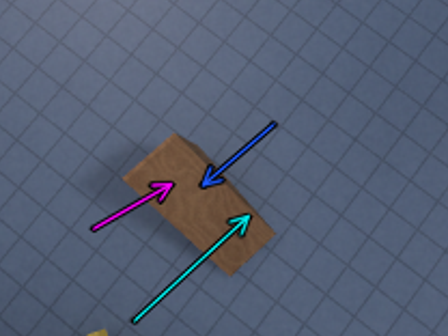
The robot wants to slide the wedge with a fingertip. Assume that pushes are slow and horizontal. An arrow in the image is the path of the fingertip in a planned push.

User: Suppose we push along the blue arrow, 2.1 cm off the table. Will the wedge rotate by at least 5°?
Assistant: No.
